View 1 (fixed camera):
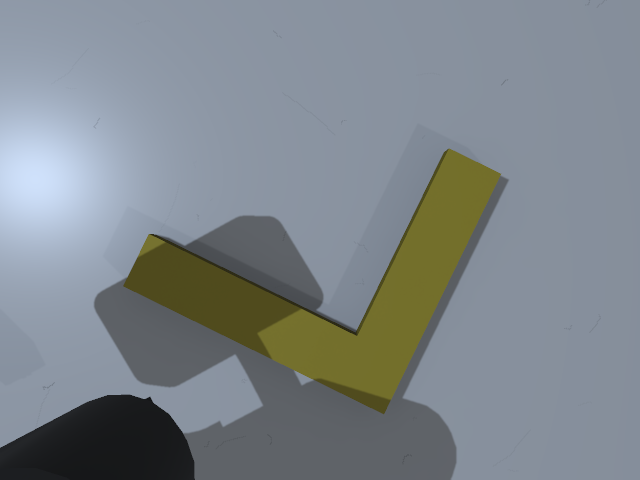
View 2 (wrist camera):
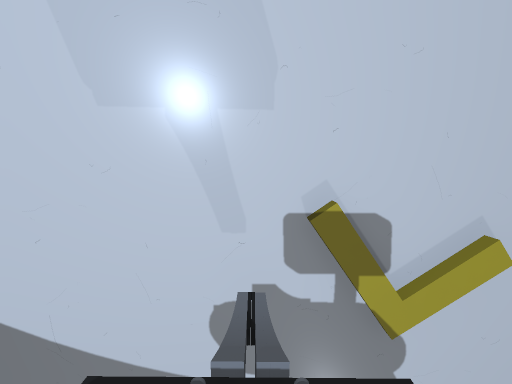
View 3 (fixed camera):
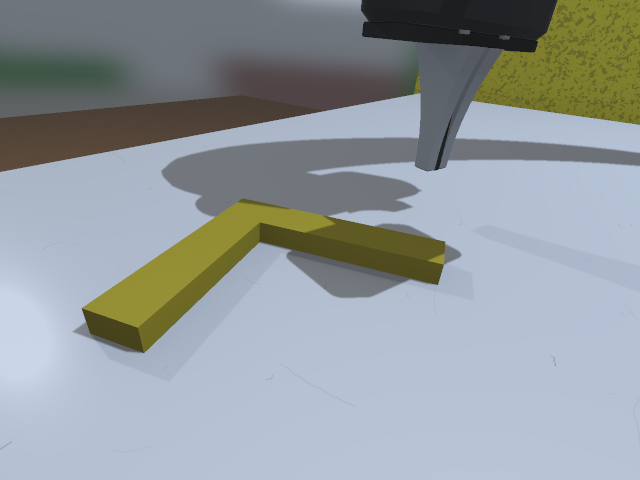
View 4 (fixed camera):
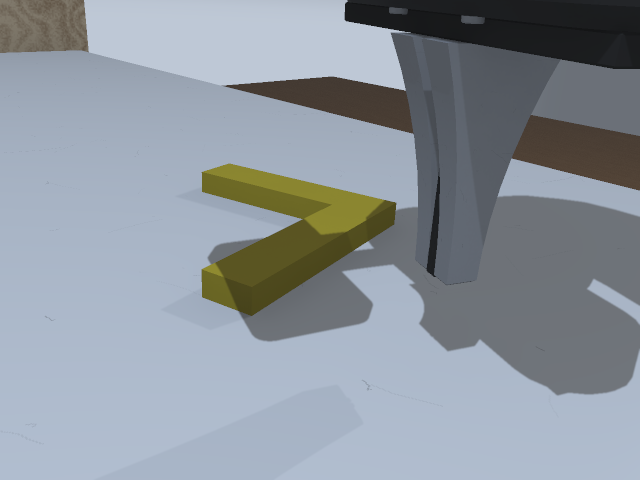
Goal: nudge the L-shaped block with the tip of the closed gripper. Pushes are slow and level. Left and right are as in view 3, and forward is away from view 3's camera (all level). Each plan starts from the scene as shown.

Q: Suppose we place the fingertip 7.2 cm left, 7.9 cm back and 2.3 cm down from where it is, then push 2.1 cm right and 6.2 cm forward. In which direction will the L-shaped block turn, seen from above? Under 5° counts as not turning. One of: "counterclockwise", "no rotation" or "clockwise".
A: counterclockwise

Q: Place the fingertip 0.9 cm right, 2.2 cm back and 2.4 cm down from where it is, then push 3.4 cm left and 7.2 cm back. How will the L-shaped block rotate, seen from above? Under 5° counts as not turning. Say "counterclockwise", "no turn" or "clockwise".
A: clockwise

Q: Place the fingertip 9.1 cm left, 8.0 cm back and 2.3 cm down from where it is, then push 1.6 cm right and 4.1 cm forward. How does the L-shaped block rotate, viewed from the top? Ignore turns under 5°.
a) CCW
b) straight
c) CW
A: b

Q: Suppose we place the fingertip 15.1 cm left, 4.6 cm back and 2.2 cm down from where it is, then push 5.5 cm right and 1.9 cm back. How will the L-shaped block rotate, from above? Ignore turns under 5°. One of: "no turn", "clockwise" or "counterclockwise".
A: no turn

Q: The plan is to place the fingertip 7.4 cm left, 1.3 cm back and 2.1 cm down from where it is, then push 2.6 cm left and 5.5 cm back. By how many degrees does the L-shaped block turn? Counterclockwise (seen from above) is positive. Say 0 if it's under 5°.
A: 27

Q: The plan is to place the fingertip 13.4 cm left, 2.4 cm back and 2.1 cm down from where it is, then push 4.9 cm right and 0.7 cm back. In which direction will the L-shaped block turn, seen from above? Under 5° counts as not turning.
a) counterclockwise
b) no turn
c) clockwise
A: c

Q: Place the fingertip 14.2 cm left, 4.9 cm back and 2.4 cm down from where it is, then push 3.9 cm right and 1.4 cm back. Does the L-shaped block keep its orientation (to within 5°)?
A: Yes.

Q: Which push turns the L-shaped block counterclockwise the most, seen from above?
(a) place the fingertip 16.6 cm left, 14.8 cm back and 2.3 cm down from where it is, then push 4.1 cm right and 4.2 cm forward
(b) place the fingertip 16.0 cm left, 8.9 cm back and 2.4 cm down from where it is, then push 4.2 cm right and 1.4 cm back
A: (b)

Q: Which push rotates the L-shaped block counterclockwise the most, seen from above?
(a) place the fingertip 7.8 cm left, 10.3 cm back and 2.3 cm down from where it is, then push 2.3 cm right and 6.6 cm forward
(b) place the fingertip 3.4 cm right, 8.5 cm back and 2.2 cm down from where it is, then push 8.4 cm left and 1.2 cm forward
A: (a)

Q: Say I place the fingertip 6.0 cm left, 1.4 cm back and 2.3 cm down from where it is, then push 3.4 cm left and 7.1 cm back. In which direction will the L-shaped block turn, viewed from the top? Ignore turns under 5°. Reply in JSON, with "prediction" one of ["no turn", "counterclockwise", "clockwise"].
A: {"prediction": "no turn"}
